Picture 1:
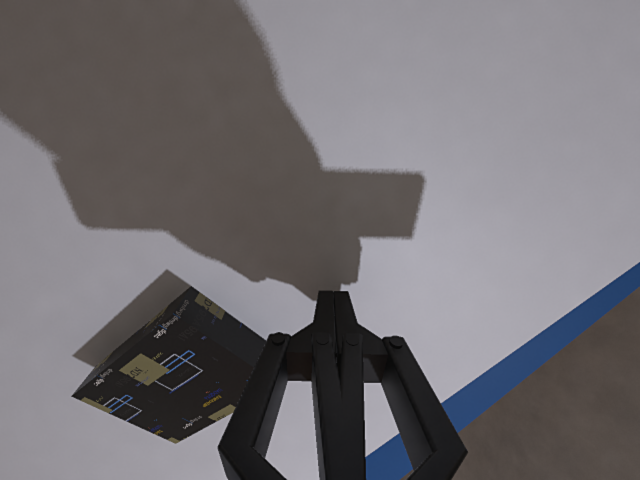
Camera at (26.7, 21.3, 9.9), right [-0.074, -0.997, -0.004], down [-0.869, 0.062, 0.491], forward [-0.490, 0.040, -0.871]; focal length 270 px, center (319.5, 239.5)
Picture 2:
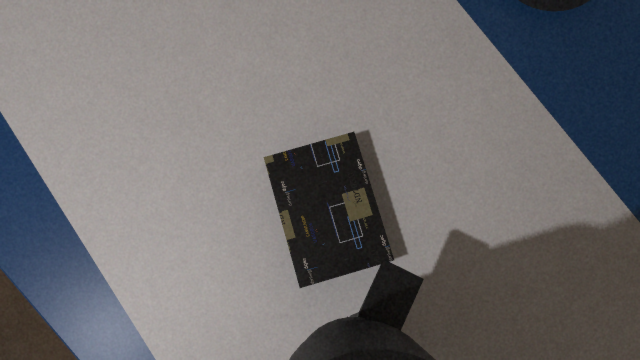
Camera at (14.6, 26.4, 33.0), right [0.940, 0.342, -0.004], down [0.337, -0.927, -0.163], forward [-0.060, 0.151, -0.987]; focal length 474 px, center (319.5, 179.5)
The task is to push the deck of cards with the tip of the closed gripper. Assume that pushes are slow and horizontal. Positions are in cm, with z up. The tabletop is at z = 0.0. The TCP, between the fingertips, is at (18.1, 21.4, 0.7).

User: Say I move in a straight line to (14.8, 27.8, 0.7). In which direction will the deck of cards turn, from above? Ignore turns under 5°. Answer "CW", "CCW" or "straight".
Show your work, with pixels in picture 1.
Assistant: The push goes from (332, 304) to (214, 358).
In picture 1, it goes mostly left.
The center of mass is at (182, 374).
The push's line passes through the center of mass.
Pushing left, through the center of mass, slides it with almost no turn.
Answer: straight

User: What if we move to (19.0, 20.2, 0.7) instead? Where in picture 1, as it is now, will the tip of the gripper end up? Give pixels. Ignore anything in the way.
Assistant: (359, 287)
